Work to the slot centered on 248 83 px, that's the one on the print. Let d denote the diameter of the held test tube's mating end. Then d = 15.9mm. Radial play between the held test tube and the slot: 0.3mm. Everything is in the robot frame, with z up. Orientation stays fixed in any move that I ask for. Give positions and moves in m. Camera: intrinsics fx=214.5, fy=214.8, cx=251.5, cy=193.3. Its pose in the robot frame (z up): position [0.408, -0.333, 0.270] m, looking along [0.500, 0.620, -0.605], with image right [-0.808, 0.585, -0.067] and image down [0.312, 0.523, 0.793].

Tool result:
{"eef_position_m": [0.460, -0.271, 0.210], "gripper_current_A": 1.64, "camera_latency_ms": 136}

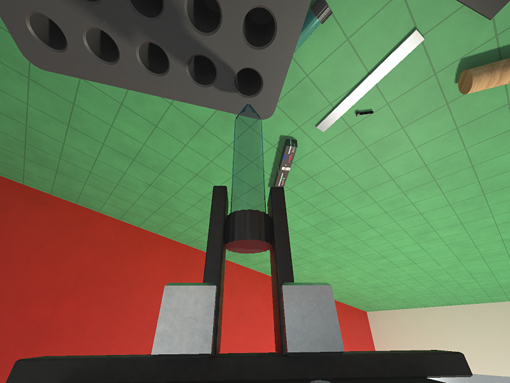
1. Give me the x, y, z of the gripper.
[0.460, -0.271, 0.210]
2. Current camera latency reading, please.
136 ms
